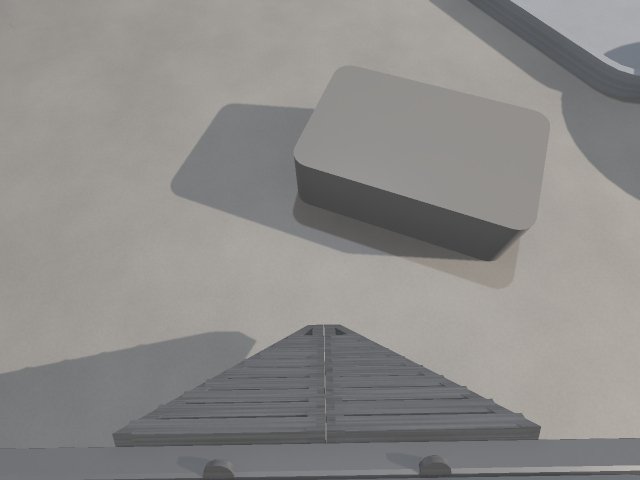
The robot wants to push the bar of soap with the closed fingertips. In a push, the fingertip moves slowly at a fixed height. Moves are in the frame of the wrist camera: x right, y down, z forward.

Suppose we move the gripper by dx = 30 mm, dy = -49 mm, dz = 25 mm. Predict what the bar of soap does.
It slides along with almost no turn.
